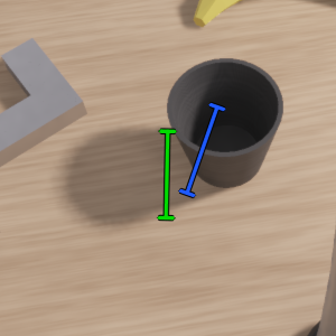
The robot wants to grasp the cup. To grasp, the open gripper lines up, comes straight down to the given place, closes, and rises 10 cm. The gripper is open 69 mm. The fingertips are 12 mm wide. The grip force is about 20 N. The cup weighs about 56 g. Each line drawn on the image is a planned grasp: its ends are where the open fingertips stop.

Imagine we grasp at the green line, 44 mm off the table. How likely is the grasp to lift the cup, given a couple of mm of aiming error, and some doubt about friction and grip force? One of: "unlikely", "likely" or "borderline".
unlikely
